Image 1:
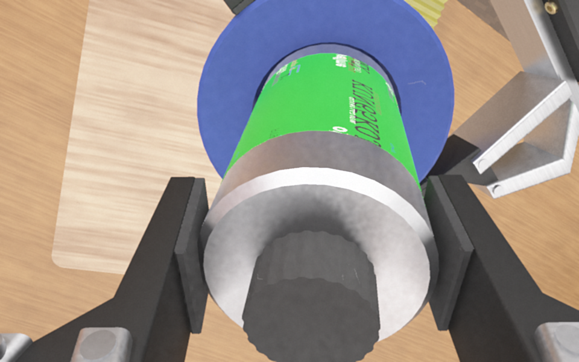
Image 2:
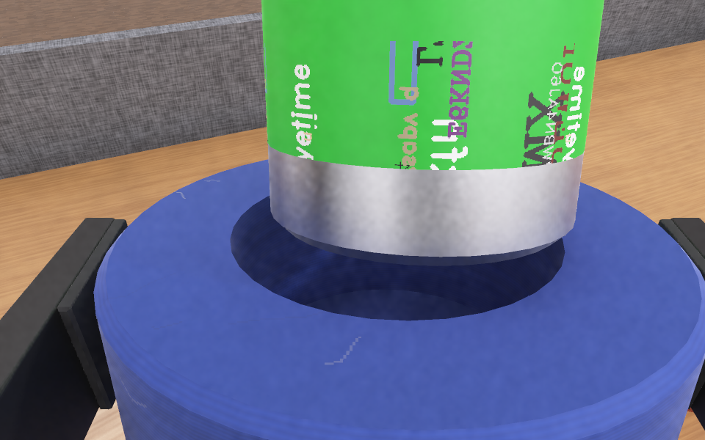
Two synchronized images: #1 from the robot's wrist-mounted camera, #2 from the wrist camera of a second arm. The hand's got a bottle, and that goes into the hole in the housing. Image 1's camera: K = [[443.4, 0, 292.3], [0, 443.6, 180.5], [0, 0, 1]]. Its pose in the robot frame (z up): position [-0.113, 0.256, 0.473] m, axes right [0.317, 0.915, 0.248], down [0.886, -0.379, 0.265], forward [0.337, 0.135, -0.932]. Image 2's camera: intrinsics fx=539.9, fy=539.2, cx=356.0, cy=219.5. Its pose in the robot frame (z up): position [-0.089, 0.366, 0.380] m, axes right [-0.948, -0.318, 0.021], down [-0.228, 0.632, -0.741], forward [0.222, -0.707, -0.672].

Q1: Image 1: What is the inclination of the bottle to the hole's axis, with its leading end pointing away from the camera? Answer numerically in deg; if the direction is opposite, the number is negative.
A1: -2

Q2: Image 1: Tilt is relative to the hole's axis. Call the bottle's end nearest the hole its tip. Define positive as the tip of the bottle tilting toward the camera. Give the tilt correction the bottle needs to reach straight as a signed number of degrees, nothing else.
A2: -2

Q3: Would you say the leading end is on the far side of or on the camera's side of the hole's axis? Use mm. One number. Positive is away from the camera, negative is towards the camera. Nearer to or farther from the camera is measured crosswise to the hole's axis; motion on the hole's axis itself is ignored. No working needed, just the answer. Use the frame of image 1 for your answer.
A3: -4

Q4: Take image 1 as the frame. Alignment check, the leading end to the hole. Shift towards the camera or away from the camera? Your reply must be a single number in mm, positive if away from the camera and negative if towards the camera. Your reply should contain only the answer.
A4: +4

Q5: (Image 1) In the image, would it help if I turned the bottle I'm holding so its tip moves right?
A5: No

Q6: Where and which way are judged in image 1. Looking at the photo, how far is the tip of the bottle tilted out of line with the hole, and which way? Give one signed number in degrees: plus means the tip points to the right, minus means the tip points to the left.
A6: 7°
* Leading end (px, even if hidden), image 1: [327, 110]
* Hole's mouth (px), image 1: [326, 119]
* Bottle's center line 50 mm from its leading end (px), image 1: [321, 184]
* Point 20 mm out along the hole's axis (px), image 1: [331, 139]
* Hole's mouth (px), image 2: [394, 226]
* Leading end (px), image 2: [418, 216]
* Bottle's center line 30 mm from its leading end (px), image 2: [425, 24]
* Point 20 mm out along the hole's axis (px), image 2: [398, 111]
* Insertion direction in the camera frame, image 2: [0.00, 0.91, 0.41]
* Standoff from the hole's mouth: 3 mm
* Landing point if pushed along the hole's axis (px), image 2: [417, 233]
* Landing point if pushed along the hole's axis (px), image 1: [326, 107]

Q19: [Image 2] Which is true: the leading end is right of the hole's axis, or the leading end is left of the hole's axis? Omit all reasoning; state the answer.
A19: Right

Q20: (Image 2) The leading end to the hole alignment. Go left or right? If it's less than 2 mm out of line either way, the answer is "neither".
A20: Left
